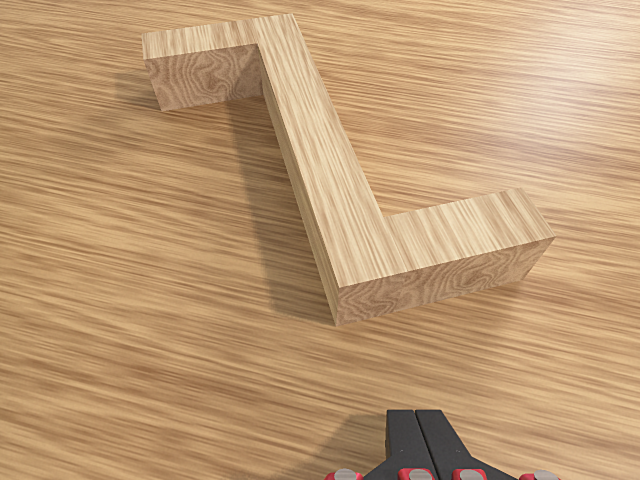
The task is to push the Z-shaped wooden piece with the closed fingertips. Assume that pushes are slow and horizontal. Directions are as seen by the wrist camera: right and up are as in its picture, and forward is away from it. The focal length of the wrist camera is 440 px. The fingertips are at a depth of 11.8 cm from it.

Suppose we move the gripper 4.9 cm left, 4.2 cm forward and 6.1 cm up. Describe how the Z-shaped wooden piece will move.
It slides, and turns clockwise by about 15° (seen from above).

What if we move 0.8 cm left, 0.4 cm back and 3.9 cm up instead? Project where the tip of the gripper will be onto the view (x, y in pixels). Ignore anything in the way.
(386, 283)

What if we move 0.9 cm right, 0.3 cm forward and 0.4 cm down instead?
(444, 439)

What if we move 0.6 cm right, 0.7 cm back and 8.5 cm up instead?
(444, 102)

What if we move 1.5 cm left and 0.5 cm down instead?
(358, 448)
